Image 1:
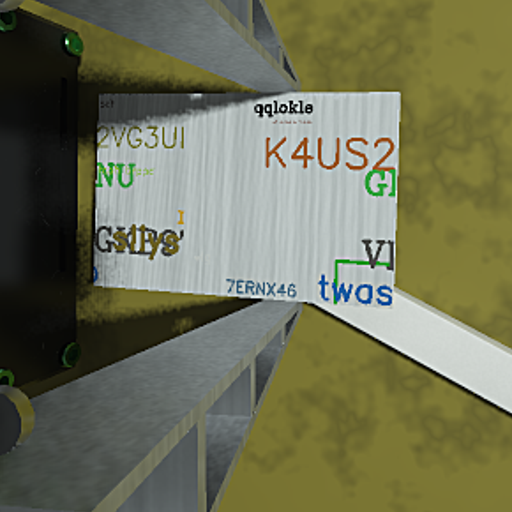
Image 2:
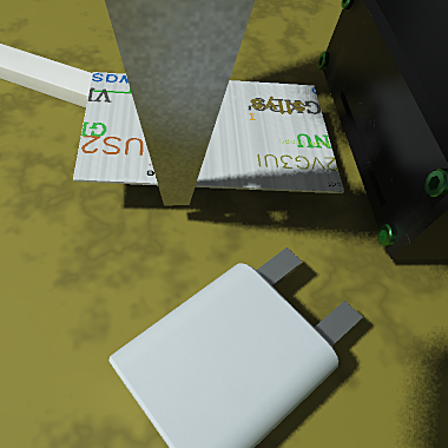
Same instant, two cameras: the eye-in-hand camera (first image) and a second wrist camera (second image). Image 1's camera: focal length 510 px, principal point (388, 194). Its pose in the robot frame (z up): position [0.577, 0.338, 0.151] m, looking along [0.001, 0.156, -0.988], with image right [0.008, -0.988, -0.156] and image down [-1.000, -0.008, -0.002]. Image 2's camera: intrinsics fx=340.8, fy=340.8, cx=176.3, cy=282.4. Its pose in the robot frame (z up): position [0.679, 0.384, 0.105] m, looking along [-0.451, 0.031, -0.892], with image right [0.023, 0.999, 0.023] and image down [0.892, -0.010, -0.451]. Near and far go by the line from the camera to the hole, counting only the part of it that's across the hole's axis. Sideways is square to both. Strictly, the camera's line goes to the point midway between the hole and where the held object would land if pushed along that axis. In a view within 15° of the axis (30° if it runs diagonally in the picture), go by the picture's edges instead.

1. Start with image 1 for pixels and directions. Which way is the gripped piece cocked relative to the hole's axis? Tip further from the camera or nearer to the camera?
Further
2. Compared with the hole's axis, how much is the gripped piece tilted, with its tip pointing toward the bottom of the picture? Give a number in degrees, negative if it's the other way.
-1
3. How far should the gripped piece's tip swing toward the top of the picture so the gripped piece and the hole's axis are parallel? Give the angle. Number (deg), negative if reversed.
-1
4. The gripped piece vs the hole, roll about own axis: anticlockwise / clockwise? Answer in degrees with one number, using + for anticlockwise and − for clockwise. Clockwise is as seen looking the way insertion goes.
0
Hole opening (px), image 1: (63, 174)
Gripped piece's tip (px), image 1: (96, 189)
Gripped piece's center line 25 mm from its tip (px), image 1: (176, 192)
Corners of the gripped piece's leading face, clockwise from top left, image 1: (98, 98), (100, 99), (95, 280), (93, 280)
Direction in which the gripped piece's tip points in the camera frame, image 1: [-0.98, -0.03, 0.19]
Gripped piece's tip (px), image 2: (327, 134)
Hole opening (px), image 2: (360, 143)
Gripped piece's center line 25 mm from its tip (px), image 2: (258, 130)
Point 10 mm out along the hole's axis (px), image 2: (332, 143)
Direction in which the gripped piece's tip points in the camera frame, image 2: [1.00, 0.03, 0.05]
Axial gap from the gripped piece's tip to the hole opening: 10.9 mm
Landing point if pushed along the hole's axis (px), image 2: (357, 134)
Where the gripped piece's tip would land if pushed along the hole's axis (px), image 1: (62, 189)
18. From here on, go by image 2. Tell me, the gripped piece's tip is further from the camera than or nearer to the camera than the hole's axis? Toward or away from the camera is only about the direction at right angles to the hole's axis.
Further
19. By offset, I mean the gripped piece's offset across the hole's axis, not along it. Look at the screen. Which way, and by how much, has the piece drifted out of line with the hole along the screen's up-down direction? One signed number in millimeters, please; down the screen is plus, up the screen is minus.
-2.9 mm
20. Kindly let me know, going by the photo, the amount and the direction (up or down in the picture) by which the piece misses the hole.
Up, 2.9 mm
